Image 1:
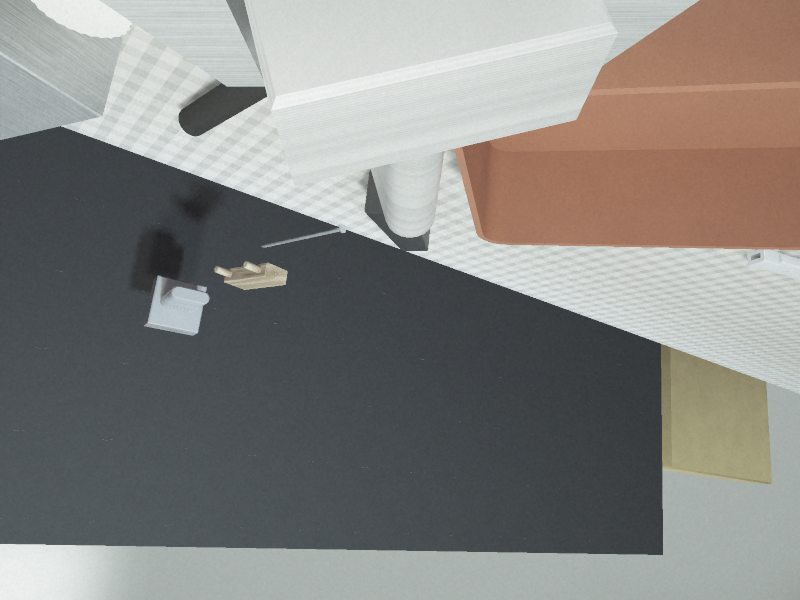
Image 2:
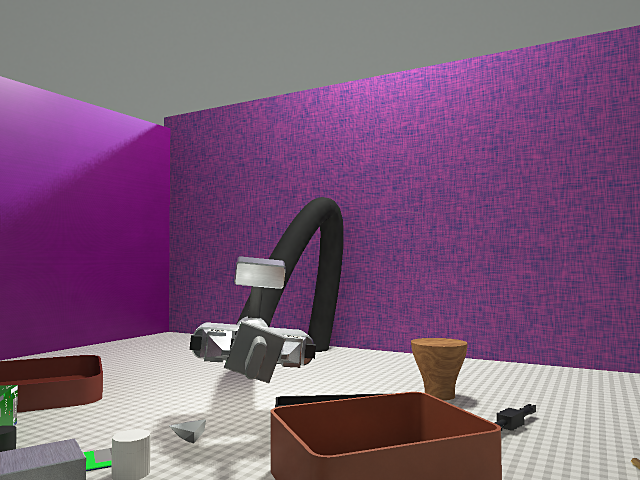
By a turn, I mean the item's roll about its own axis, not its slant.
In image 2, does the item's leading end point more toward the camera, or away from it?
toward

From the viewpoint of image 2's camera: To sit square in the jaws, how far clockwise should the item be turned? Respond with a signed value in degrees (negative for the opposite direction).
-15

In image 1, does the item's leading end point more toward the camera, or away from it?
away
